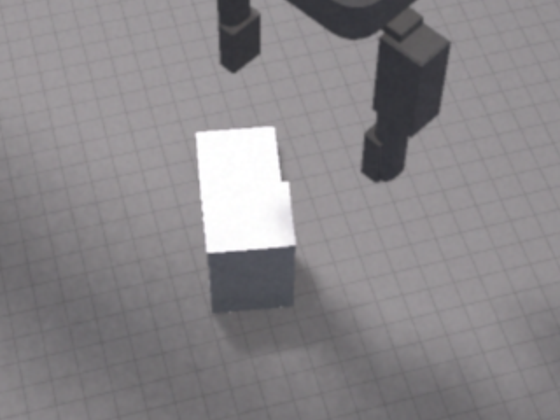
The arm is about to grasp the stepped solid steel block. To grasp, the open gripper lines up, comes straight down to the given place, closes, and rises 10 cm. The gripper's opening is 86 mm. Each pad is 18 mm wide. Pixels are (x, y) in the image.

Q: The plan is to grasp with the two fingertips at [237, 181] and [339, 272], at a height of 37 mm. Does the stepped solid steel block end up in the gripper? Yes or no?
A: No
